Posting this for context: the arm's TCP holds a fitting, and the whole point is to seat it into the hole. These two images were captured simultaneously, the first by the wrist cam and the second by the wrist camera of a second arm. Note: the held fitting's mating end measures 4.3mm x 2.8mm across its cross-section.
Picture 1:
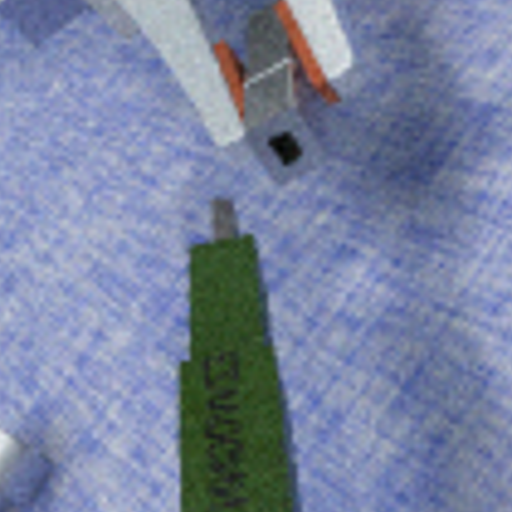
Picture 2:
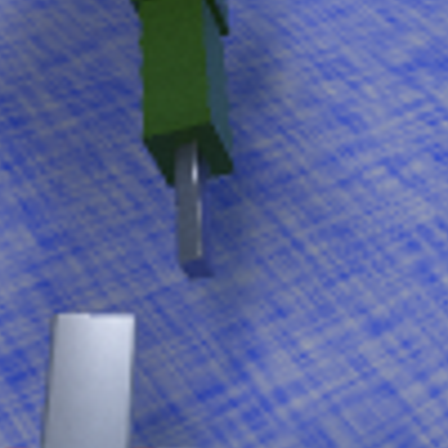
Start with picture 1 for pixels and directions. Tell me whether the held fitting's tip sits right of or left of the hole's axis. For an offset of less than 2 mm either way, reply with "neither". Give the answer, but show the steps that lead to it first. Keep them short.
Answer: Tip at [223, 210], hole at [286, 148]
Gap along the axis ≈ 8.1 mm
Pushed straight in, it lands at [225, 180]
Its miss has a component of 59.9 px left
Scale that way ≈ 7.56 px/mm
Offset = 59.9 / 7.56 = 7.9 mm
Final answer: Left

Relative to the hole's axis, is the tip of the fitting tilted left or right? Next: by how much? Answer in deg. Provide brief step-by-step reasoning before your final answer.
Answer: Tip at [223, 210]
50 mm back along its center line: [242, 484]
If it were straight, that would be at [206, 484]
The difference has a component of 35.7 px right
At about 10.94 px/mm, that's 35.7 / 10.94 = 3.3 mm
Its rear end leans asin(3.3 / 50) = 4° that way, so its tip points left
Final answer: Left, 4°

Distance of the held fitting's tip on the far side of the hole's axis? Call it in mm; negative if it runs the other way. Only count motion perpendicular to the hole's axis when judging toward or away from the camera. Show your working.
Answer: Picture 1: tip at [223, 210], hole at [286, 148]
Picture 2: tip at [195, 269], hole at [96, 338]
Let g be the gap along the axis, d the offset away from picture 1's camera, and s the offset to the right in picture 1
s ≈ -7.9 mm
In picture 1 it looks 7.6 mm out along the axis: 0.45 g + 0.89 d + 0.05 s = 7.6
In picture 2 it looks 7.5 mm out along the axis: 0.89 g - 0.36 d - 0.26 s = 7.5
Solving: g = 8.1 mm, d = 4.9 mm
Final answer: 4.9
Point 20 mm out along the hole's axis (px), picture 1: [289, 225]
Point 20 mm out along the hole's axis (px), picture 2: [108, 169]
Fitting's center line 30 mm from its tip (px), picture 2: [183, 54]
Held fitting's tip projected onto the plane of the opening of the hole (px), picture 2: [194, 342]
